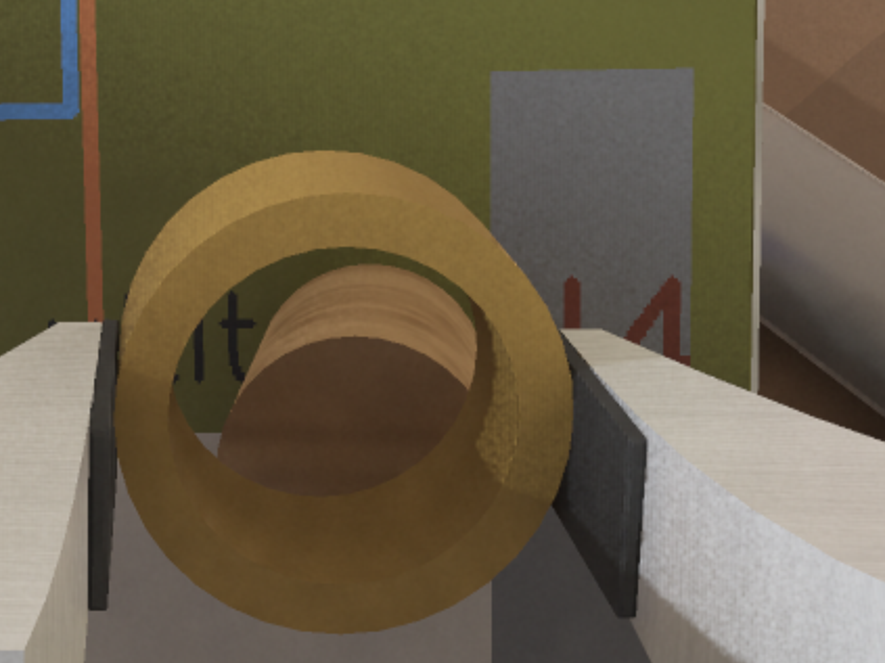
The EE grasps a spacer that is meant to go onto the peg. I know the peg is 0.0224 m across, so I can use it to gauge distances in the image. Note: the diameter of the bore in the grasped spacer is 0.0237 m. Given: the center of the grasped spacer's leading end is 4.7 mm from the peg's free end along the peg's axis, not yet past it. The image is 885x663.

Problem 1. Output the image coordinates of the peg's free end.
(356, 475)

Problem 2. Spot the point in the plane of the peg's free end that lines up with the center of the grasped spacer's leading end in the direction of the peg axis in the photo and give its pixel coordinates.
(325, 337)

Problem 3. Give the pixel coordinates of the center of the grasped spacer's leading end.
(321, 349)

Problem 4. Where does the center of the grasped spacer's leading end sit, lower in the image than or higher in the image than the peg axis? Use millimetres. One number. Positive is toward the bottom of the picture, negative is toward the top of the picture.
-11.0

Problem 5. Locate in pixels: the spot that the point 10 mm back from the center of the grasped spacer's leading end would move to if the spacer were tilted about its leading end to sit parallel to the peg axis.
(314, 376)

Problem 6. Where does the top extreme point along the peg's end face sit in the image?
(358, 336)

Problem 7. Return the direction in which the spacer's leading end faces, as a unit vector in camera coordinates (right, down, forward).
[0.01, -0.19, 0.98]

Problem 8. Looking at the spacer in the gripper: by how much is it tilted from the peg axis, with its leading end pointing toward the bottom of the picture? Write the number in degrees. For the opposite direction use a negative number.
-4

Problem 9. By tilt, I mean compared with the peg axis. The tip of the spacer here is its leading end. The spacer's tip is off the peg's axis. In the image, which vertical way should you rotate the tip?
Down

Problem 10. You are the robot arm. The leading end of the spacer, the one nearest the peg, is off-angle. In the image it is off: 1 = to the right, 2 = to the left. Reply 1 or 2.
2

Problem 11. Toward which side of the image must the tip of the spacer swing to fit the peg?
Right

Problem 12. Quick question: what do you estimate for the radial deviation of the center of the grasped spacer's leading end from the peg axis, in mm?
11.3 mm
